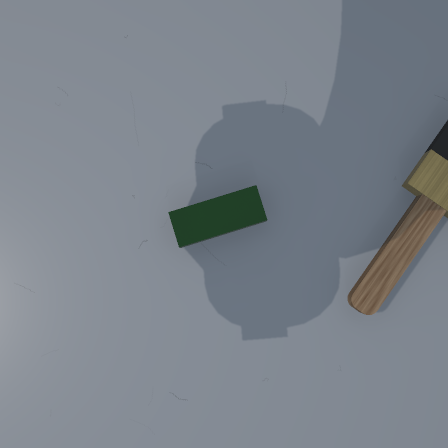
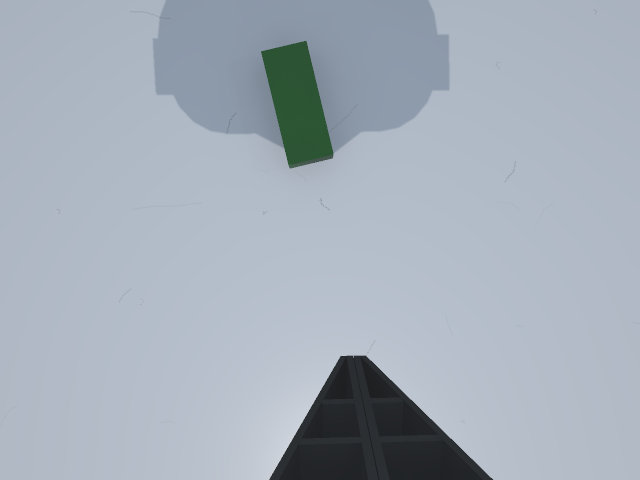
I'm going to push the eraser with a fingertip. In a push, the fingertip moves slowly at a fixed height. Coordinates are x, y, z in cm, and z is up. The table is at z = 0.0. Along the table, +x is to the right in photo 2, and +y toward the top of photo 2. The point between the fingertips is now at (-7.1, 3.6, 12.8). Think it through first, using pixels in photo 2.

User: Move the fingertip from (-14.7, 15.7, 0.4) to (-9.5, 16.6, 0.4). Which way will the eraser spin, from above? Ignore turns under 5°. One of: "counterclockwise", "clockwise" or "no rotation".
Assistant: Center of mass: (297, 106)
Path: (182, 71) to (285, 52)
Looking along the push, its line passes 2.8 cm left of the center of mass.
Pushing on the left turns it clockwise.
Answer: clockwise
